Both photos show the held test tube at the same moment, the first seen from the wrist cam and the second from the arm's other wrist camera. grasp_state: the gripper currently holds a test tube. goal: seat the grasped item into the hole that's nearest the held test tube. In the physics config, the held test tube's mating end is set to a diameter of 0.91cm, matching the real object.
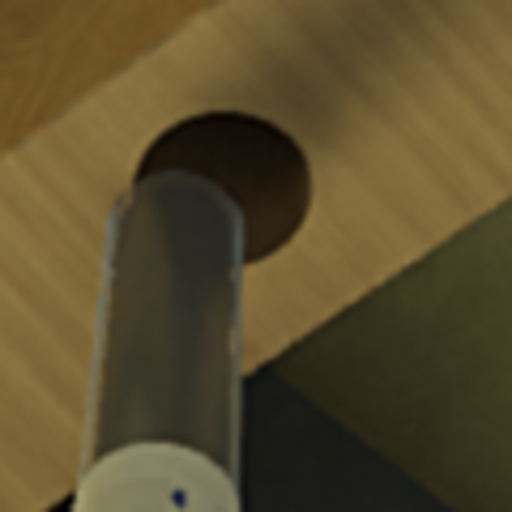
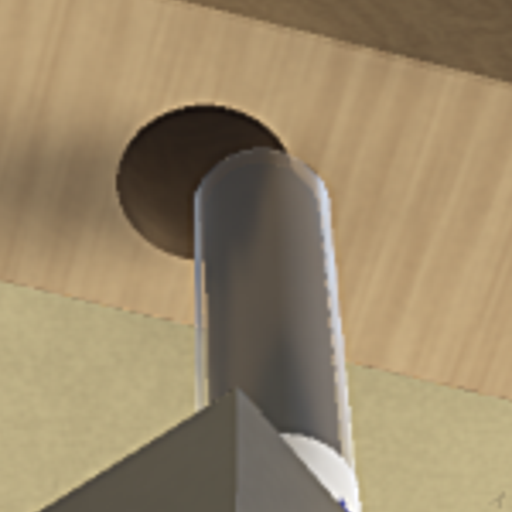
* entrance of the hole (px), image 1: (222, 190)
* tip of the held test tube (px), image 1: (176, 225)
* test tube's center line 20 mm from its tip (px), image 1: (165, 391)
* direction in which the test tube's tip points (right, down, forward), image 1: [0.04, -0.44, 0.90]
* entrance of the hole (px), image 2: (205, 184)
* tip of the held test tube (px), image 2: (261, 201)
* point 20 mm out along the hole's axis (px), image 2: (199, 342)
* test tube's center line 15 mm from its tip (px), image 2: (268, 327)
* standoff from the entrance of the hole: 0 mm
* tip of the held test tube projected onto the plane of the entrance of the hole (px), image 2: (261, 198)
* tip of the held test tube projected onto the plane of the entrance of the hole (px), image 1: (175, 222)
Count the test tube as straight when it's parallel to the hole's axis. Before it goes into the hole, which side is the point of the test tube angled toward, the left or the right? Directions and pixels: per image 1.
It's angled toward the right.
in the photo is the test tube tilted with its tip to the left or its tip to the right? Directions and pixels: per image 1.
right
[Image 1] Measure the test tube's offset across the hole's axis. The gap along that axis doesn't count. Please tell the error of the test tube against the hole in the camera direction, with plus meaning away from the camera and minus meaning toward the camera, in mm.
+2 mm
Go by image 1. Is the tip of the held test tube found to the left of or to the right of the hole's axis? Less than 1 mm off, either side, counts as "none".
left
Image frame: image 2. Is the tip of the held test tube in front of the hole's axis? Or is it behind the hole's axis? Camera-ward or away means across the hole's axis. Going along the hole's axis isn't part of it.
behind
